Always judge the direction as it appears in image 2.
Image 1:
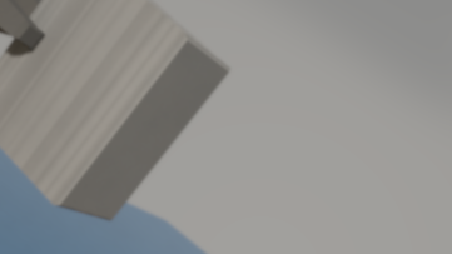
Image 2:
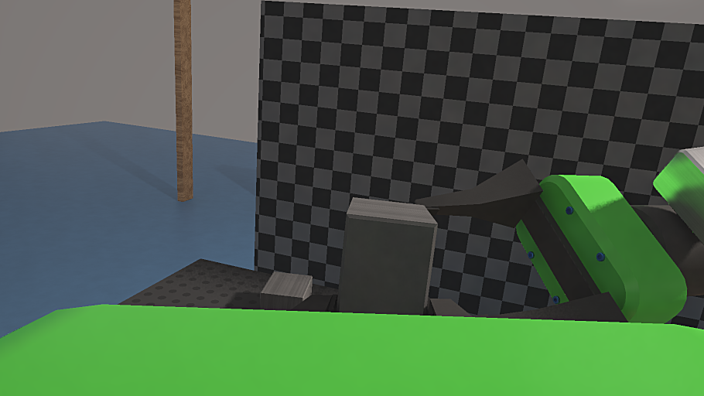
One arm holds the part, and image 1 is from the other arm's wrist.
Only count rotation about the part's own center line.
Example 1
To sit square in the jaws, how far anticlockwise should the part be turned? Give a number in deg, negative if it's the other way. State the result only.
5.2
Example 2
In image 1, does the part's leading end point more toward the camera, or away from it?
Toward
